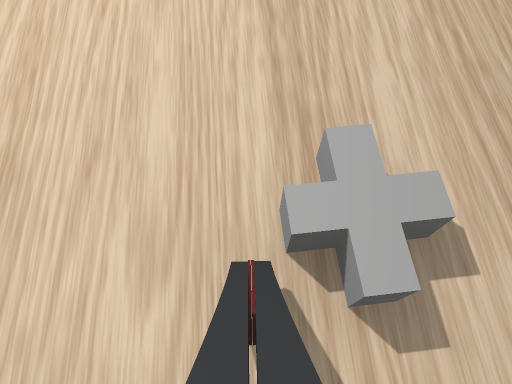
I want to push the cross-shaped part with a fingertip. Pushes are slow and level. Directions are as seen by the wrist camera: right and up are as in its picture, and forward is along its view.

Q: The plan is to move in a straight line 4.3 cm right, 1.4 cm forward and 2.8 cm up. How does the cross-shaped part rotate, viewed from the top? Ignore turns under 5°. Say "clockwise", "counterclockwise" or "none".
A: clockwise

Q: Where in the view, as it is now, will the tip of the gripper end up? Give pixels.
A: [346, 204]

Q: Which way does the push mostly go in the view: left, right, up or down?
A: right

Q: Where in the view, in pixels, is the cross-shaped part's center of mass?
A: [359, 213]

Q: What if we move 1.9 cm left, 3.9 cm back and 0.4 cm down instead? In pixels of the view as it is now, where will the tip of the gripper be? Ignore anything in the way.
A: [189, 314]

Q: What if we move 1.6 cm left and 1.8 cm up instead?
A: [212, 230]

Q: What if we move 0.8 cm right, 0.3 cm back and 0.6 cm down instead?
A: [269, 290]
